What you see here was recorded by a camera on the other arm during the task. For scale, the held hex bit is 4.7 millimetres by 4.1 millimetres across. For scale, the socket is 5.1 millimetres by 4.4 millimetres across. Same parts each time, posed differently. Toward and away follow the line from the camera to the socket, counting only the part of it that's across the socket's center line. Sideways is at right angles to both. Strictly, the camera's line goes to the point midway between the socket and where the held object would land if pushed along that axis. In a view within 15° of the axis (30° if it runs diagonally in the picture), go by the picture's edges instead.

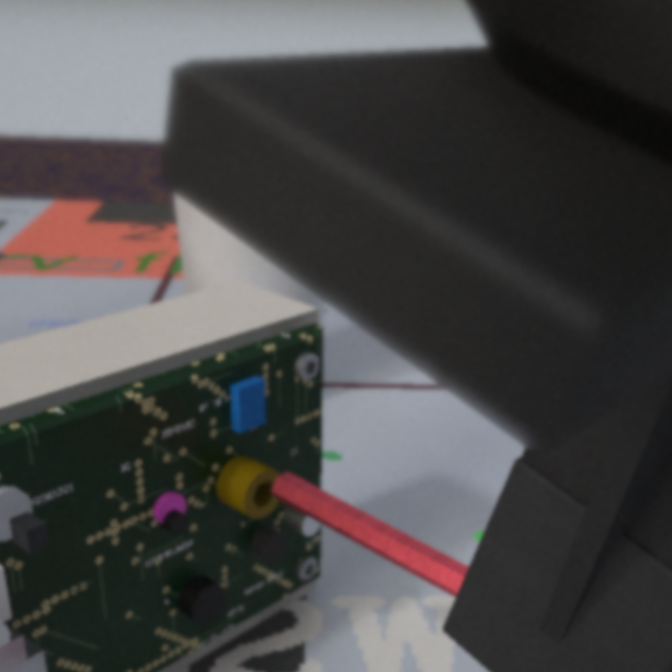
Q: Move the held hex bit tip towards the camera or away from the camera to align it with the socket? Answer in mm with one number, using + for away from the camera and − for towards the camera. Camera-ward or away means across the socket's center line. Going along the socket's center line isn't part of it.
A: 2
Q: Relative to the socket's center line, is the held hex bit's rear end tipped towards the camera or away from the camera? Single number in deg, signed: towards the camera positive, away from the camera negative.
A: -2
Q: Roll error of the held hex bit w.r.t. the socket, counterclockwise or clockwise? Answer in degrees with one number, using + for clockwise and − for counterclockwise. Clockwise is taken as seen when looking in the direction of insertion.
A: 0
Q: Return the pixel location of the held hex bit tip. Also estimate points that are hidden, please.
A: (281, 484)

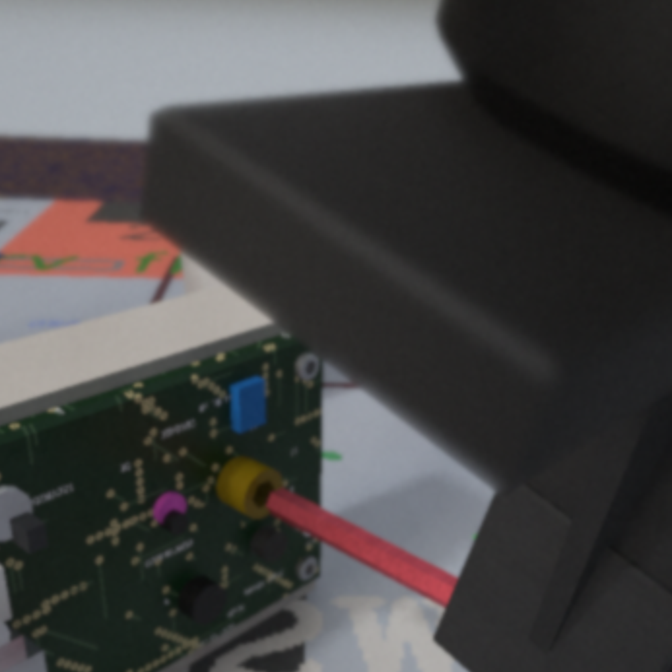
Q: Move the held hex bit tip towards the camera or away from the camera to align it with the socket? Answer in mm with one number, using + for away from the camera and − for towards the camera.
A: 0
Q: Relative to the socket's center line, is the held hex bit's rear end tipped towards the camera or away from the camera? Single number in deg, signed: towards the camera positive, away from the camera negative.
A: 0
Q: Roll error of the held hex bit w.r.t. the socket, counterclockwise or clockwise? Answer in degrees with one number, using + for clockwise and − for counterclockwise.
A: 0
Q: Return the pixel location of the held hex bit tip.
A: (275, 500)

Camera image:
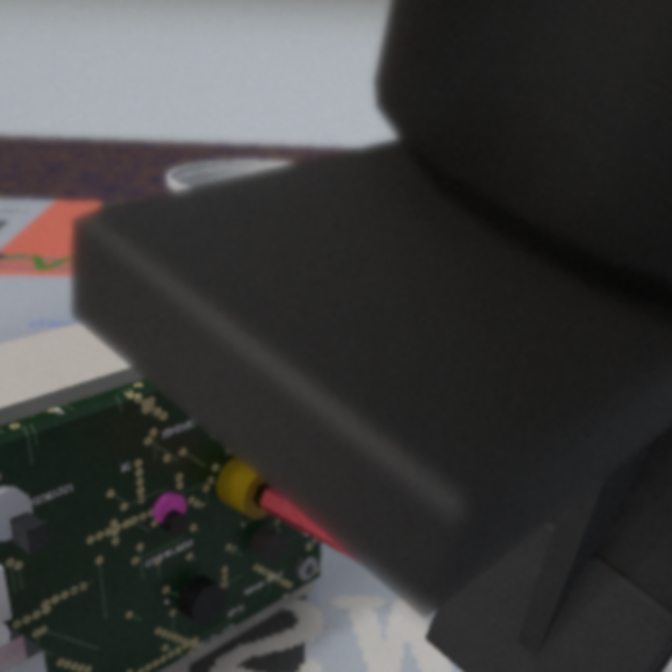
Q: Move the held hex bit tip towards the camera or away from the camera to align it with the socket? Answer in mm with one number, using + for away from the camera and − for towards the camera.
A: 0
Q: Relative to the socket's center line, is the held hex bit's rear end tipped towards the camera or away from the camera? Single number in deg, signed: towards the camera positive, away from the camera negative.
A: 0
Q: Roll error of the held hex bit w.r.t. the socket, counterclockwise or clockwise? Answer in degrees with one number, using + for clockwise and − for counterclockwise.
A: 0
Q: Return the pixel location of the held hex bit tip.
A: (269, 497)

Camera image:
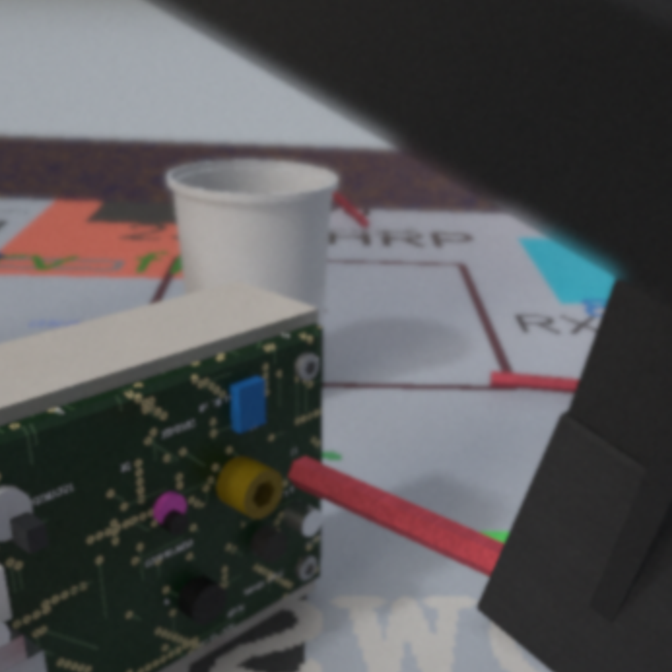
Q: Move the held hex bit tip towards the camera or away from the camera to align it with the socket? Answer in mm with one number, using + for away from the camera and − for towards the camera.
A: 9
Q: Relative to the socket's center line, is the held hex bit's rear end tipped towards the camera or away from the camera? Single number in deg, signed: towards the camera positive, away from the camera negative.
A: 2
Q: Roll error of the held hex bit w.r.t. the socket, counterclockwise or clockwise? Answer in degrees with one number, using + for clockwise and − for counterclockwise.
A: -2
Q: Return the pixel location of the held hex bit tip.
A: (298, 470)
